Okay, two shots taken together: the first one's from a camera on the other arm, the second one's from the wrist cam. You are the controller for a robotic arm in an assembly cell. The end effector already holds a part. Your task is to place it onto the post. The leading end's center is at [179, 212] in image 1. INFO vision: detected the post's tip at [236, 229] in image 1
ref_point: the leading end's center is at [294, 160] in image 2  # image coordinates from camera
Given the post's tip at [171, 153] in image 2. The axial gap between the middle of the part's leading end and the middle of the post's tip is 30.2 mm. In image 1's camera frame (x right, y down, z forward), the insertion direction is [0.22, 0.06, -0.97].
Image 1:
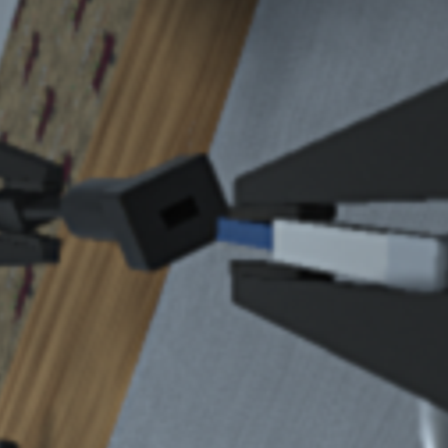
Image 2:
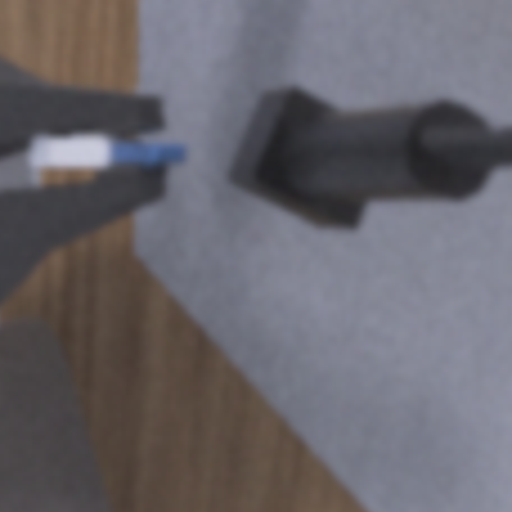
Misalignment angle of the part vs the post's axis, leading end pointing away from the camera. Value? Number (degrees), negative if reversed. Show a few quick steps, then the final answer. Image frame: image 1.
Leading end at [179, 212]
50 mm back along its center line: [71, 208]
If it were straight, that would be at [78, 198]
The difference has a component of 5.9 px towards the camera
At about 5.51 px/mm, that's 5.9 / 5.51 = 1.1 mm
Its rear end leans asin(1.1 / 50) = 1° that way, so its leading end points away from the camera
=> 1
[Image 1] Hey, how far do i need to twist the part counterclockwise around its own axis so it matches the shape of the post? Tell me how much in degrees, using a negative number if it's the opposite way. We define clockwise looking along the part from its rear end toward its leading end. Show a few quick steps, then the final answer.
Across its leading end, its midline runs from [163, 172] to [196, 252]
Matched to the post, that would run from [180, 168] to [178, 256]
So it's rolled about 25° clockwise
=> 25
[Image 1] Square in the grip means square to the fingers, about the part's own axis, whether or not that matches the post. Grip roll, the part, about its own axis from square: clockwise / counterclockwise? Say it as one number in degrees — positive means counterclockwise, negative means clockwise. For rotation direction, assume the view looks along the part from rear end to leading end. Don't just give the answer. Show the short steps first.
Across its leading end, its midline runs from [163, 172] to [196, 252]
Square in the fingers, that would run from [180, 168] to [178, 256]
So it's rolled about 25° clockwise
=> -25
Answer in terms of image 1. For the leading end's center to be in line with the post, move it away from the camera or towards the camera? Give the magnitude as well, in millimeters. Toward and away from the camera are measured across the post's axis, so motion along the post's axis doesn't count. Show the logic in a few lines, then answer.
Image 1: leading end at [179, 212], post at [236, 229]
Image 2: leading end at [294, 160], post at [171, 153]
Let g be the gap along the axis, d the offset away from image 1's camera, and s the offset downward in image 1
s ≈ -1.1 mm
In image 1 it looks 8.2 mm out along the axis: 0.39 g - 0.92 d - 0.01 s = 8.2
In image 2 it looks 15.0 mm out along the axis: 0.37 g + 0.92 d - 0.12 s = 15.0
Solving: g = 30.3 mm, d = 4.0 mm
=> towards, 4.0 mm
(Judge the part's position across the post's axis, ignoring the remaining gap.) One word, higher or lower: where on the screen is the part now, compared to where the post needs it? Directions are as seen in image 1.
higher
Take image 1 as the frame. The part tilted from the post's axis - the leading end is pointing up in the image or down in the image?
up
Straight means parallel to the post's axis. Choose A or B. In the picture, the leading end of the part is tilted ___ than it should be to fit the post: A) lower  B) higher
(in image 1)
B
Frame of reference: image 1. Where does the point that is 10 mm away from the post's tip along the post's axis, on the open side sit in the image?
[205, 224]
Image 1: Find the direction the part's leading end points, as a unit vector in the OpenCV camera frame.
[0.25, 0.03, -0.97]
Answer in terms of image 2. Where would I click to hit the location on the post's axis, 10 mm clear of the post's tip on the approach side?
[199, 154]
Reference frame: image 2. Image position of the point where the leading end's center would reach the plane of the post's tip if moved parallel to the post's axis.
[199, 158]
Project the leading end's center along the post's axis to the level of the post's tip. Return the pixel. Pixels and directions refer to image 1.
[267, 225]
